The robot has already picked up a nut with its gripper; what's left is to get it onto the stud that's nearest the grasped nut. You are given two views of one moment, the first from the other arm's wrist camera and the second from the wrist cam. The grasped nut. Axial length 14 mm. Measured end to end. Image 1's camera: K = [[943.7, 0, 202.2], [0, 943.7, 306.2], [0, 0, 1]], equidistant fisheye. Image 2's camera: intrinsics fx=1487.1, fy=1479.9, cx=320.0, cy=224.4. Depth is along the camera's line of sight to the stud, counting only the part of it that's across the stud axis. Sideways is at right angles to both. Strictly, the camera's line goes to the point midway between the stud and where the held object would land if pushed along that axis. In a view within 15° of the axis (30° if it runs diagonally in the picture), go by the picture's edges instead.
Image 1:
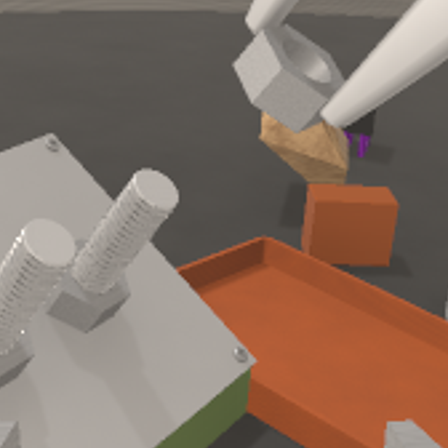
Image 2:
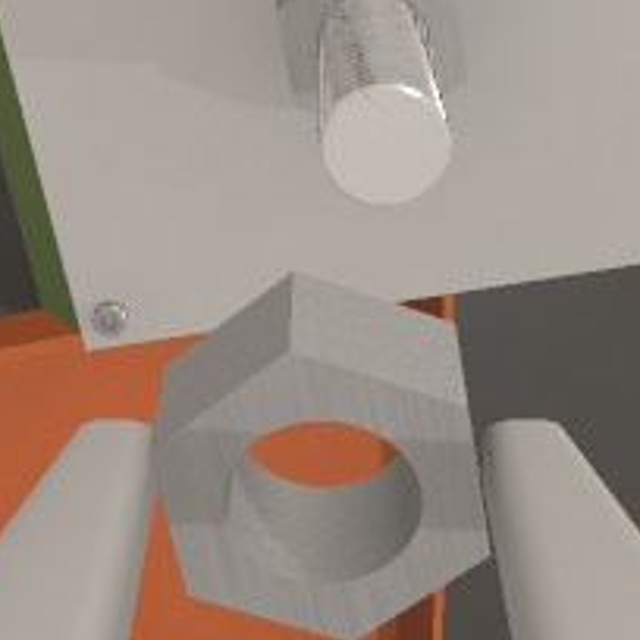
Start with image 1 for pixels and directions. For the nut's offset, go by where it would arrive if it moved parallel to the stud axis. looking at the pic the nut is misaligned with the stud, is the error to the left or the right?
to the right

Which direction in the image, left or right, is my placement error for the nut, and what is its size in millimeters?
Right, 10.2 mm

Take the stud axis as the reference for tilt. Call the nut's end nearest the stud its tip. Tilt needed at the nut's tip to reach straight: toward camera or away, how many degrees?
Away, 3°
